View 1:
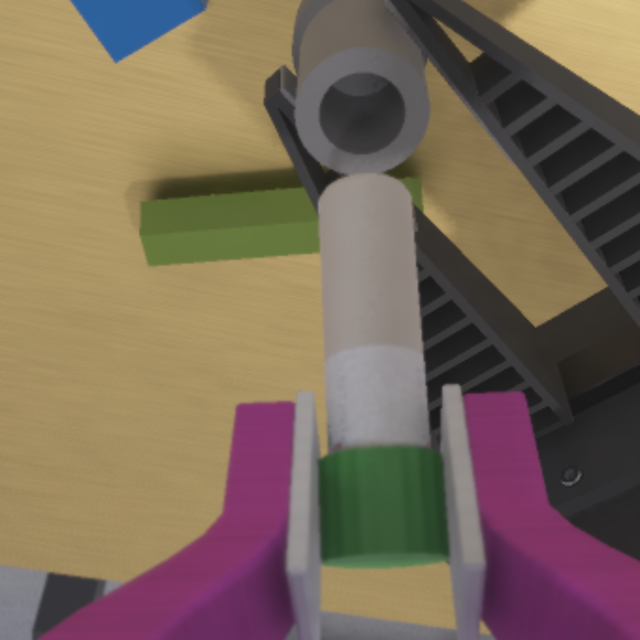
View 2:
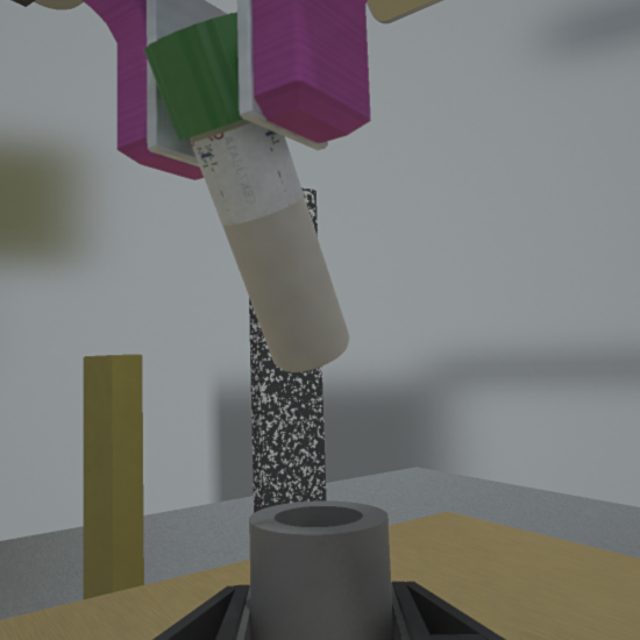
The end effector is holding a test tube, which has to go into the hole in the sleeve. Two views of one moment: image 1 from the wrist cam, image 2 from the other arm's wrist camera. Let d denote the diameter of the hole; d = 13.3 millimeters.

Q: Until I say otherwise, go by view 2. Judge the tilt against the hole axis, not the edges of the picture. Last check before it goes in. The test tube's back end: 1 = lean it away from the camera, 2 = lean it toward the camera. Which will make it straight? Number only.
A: 1
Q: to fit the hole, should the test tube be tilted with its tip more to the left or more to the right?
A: left
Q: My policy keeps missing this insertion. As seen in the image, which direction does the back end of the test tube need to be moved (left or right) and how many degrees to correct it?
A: Right, 16 degrees
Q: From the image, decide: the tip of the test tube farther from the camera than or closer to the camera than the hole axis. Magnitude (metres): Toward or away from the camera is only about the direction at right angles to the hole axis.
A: 0.0002 m farther
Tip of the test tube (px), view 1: (364, 195)
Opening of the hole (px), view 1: (362, 114)
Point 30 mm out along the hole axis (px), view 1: (365, 220)
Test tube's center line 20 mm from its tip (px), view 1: (372, 336)
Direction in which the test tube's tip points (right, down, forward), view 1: [-0.03, -0.95, 0.30]
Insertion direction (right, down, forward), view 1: [0.04, -0.69, 0.73]
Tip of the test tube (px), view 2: (313, 353)
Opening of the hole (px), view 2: (318, 515)
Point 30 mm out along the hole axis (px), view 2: (311, 315)
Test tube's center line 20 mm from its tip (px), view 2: (270, 232)
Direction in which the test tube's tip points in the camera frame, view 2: [0.31, 0.90, 0.31]
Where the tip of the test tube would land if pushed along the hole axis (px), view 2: (318, 515)
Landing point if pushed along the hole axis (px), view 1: (361, 113)
